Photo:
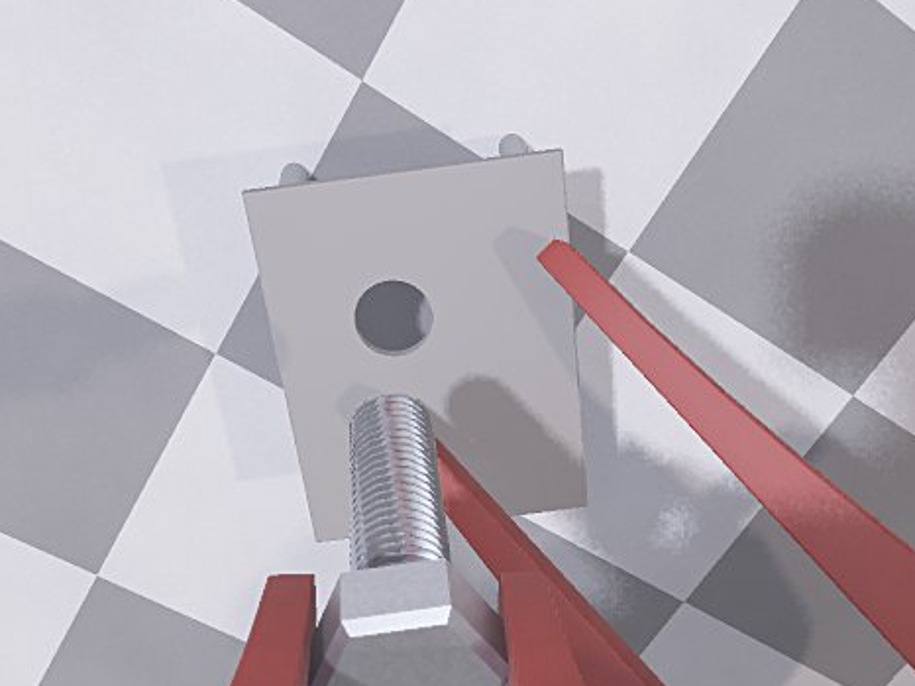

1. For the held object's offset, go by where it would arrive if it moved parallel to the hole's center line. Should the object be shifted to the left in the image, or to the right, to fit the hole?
It should be shifted to the right.
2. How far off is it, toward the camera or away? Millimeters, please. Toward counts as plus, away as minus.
-1.6 mm
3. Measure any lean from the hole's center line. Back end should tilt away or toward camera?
toward
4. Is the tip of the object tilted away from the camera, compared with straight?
No
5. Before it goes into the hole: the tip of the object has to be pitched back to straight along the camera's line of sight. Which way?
Away from the lens
